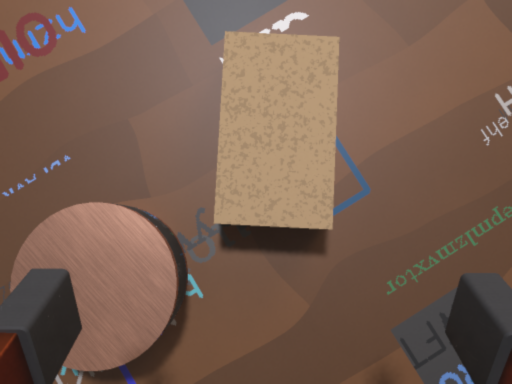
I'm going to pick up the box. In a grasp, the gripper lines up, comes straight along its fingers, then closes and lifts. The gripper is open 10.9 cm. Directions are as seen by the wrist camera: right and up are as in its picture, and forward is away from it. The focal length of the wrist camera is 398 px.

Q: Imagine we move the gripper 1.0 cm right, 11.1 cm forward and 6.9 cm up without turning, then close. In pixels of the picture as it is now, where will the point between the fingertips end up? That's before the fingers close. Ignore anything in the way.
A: (278, 127)

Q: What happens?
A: It's held firmly, and lifts cleanly.
